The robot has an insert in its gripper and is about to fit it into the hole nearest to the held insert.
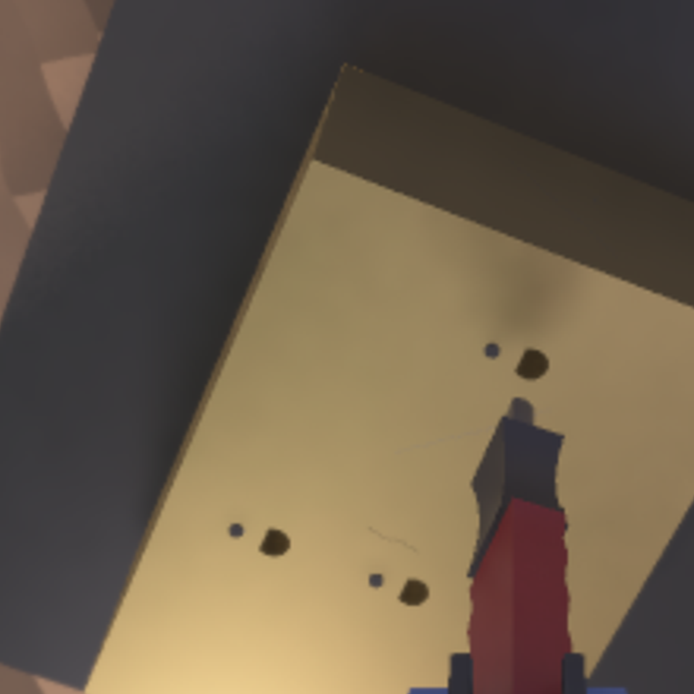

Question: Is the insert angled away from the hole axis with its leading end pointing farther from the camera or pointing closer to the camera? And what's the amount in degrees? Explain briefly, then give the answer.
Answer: Leading end at (517, 411)
30 mm back along its center line: (517, 608)
If it were straight, that would be at (508, 604)
The difference has a component of 2.9 px farther from the camera
At about 8.1 px/mm, that's 2.9 / 8.1 = 0.4 mm
Its back end leans asin(0.4 / 30) = 1° that way, so its leading end points closer to the camera
Answer: closer, 1°
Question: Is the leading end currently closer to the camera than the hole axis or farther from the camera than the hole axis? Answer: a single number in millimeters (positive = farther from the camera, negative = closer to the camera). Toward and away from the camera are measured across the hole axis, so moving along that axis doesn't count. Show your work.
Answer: Leading end at (517, 411), hole at (530, 364)
Gap along the axis ≈ 9.6 mm
Pushed straight in, it lands at (519, 362)
Its miss has a component of 1.3 px closer to the camera
Scale that way ≈ 6.93 px/mm
Offset = 1.3 / 6.93 = 0.2 mm
Answer: -0.2
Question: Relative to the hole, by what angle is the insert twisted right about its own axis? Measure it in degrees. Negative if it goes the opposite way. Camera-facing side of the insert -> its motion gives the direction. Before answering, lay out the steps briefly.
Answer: Across its leading end, its midline runs from (504, 407) to (530, 415)
Matched to the hole, that would run from (504, 407) to (530, 416)
So it's rolled about 2° left
Answer: -2
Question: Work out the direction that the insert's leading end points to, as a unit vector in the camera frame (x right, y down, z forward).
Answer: [0.00, -0.37, 0.93]
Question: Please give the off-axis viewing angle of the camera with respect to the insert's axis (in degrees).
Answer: 38°
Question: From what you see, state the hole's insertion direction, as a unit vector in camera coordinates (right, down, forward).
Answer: [0.03, -0.36, 0.93]
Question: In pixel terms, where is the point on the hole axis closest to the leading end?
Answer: (528, 413)
